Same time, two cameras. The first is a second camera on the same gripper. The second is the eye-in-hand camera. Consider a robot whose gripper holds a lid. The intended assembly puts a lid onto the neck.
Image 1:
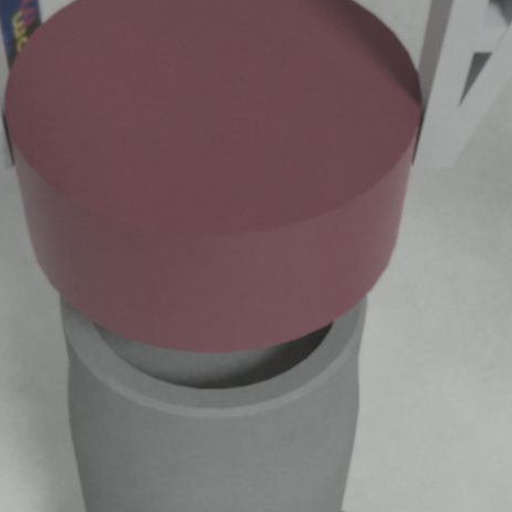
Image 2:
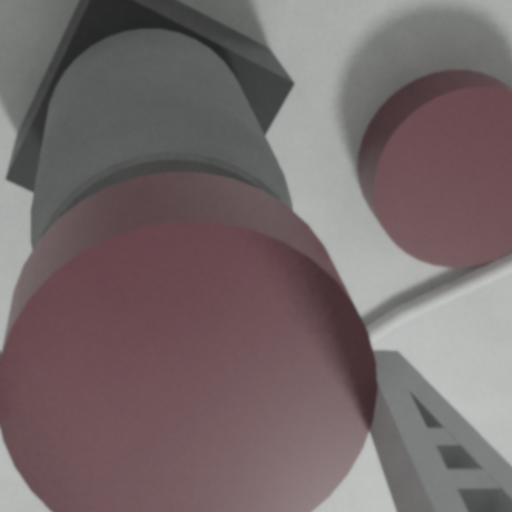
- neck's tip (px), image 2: (170, 290)
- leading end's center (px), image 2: (176, 333)
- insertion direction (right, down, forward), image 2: [0.00, -0.44, 0.90]
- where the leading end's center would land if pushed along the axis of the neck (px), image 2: (170, 290)
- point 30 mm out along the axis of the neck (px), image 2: (183, 380)
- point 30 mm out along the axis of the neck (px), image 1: (213, 124)
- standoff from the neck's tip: 15.8 mm
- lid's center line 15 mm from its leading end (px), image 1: (213, 119)

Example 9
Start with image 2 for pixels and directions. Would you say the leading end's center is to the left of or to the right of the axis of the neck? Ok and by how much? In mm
0.0 mm
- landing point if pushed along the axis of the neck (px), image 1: (213, 285)
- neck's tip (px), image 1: (213, 285)
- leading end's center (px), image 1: (213, 207)

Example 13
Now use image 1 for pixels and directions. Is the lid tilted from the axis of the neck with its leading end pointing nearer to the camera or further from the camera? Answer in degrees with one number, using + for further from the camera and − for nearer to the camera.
0
